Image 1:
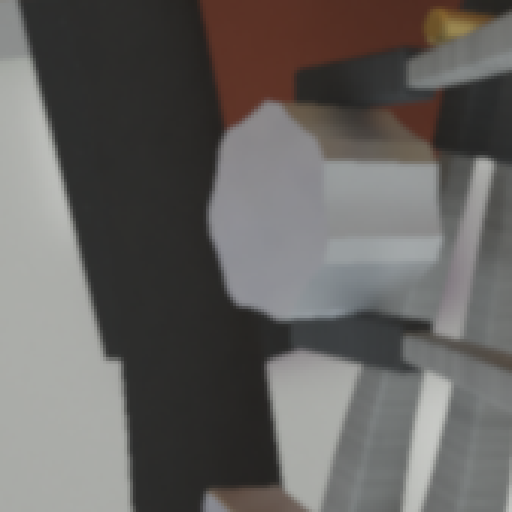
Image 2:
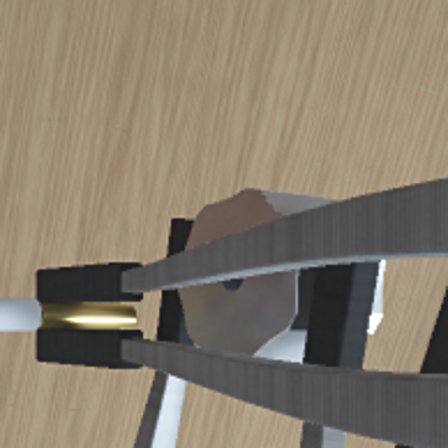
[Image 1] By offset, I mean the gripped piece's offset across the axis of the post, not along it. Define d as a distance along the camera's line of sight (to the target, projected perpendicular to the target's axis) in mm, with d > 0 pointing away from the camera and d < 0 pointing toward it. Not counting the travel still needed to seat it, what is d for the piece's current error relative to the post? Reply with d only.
10.2
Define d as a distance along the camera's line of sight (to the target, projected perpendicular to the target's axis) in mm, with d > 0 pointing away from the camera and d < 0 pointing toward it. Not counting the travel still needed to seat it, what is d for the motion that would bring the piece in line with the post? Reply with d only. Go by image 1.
-10.2
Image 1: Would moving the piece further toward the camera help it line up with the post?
Yes
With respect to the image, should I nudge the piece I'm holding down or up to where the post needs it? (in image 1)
up
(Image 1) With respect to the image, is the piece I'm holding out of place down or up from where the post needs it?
down
